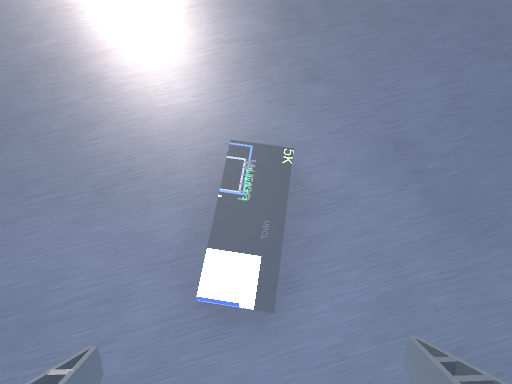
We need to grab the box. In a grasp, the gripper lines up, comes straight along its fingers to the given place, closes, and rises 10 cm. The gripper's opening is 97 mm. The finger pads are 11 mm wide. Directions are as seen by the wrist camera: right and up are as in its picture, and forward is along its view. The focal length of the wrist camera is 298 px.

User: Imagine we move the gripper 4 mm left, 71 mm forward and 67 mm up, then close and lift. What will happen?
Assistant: The fingers miss it, and close on air.

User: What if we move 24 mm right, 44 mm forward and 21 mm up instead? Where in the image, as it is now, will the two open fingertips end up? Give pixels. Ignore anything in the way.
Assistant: [202, 261] and [409, 255]

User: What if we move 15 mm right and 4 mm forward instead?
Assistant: [153, 353] and [446, 344]

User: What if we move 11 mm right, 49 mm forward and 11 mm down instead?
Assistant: [176, 326] and [376, 320]

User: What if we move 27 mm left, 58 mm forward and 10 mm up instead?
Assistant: [106, 275] and [296, 270]

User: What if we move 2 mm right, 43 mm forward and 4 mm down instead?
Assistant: [154, 315] and [363, 309]
